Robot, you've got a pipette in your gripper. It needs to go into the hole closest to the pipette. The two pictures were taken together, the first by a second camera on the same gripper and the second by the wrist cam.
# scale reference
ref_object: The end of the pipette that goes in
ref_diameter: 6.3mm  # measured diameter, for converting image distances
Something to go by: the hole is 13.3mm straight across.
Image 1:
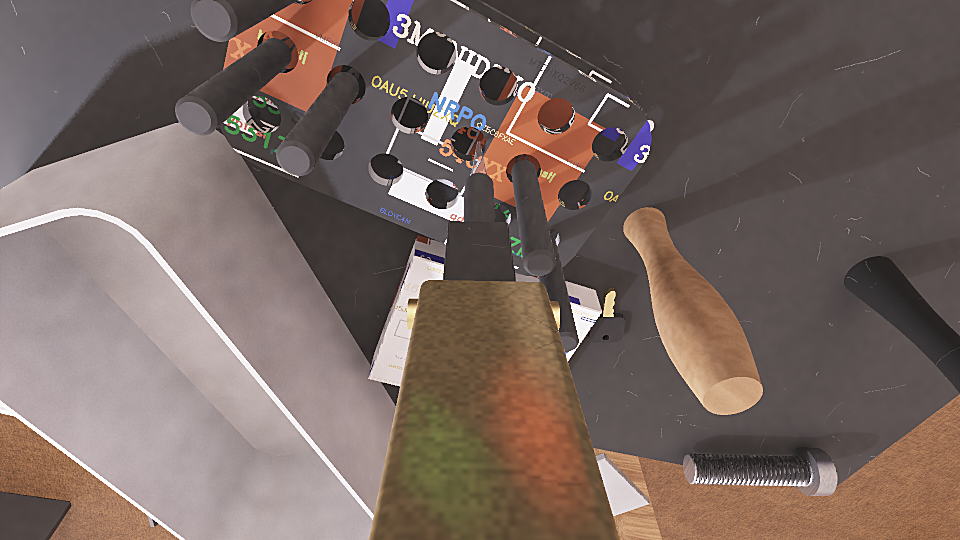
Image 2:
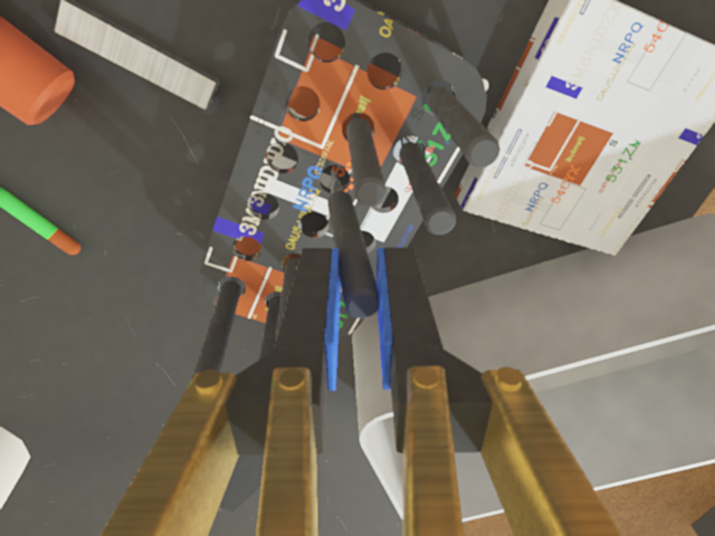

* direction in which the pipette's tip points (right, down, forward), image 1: [0.00, -0.65, 0.76]
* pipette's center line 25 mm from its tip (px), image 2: (338, 196)
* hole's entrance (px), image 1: (468, 144)
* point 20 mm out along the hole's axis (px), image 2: (335, 200)
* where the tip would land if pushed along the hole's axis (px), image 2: (332, 171)
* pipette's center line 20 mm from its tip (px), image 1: (478, 169)
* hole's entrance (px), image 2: (334, 179)
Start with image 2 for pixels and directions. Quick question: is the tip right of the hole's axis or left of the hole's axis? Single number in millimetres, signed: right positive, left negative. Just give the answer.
-0.7
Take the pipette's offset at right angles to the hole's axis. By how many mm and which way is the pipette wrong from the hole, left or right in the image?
0.7 mm left
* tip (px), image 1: (478, 142)
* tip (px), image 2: (332, 171)
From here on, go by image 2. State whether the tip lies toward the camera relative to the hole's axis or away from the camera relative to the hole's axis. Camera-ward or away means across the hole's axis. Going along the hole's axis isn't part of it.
toward
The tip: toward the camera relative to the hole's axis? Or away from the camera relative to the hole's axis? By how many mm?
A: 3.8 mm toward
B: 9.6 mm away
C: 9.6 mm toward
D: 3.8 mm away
A
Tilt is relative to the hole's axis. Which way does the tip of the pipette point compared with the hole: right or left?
Left
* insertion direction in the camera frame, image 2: [-0.06, -0.55, 0.83]
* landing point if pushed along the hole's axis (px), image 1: (478, 142)
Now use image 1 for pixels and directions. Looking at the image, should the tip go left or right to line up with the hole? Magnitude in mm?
3.8 mm left
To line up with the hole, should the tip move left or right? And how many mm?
3.8 mm left
